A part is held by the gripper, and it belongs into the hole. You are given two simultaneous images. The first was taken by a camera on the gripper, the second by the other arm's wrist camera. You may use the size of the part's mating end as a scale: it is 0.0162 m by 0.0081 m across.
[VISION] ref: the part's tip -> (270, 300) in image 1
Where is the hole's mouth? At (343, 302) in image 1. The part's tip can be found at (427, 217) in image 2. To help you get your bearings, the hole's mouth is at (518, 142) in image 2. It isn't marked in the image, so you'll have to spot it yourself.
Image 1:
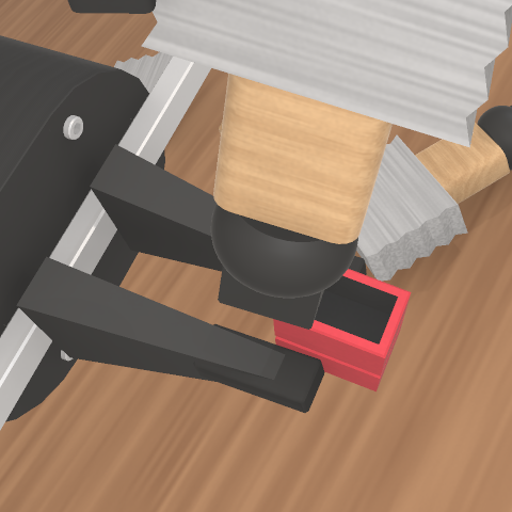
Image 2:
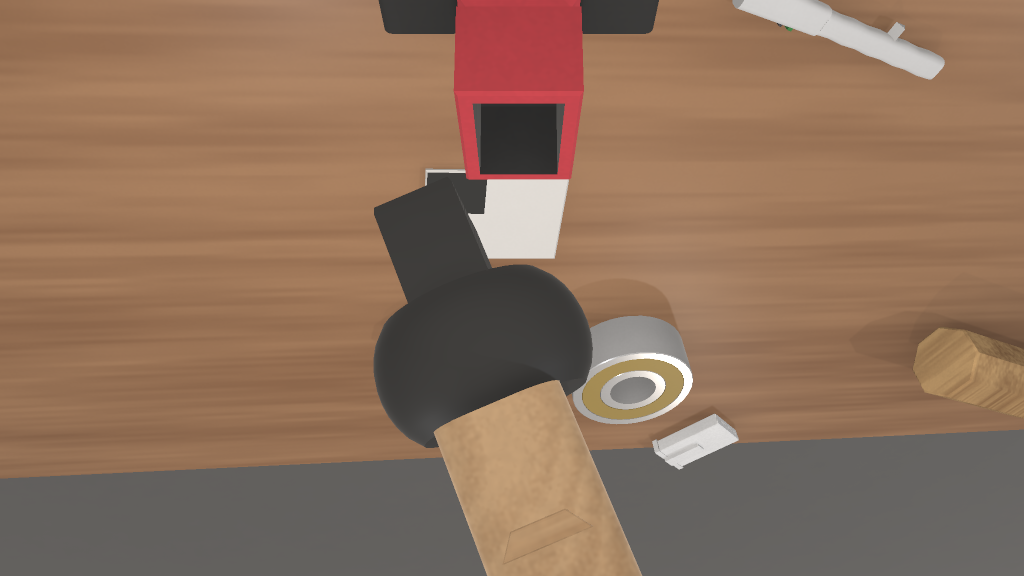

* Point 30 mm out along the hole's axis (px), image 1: (350, 231)
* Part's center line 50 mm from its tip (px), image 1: (324, 43)
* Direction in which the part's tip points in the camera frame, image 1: [-0.23, 0.70, 0.68]
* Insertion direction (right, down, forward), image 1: [-0.08, 0.42, 0.90]
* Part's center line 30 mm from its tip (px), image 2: (536, 487)
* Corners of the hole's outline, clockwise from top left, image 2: (472, 103), (565, 103), (557, 174), (480, 174)
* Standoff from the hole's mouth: 14 mm
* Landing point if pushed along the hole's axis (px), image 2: (431, 100)
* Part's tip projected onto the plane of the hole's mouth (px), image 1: (273, 328)

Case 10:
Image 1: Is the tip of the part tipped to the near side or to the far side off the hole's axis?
Near side

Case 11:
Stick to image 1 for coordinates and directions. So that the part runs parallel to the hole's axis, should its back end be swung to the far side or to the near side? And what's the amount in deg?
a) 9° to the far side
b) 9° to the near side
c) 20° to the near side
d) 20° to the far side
c

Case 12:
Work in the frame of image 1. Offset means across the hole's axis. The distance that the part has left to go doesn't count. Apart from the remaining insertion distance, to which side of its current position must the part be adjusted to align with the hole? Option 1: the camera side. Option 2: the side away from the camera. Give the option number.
2

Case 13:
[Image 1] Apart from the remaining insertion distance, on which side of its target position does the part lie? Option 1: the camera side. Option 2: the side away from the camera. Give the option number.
1

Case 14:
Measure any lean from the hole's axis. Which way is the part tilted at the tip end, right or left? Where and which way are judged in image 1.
Left

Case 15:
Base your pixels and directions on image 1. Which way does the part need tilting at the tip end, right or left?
Right

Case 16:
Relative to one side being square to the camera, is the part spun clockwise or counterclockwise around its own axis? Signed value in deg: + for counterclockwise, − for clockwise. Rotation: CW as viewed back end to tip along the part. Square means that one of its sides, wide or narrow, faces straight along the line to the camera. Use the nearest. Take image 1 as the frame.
-7

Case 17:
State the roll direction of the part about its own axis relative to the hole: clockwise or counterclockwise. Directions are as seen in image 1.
Counterclockwise

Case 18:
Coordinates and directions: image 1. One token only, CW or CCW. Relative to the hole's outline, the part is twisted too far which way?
CCW
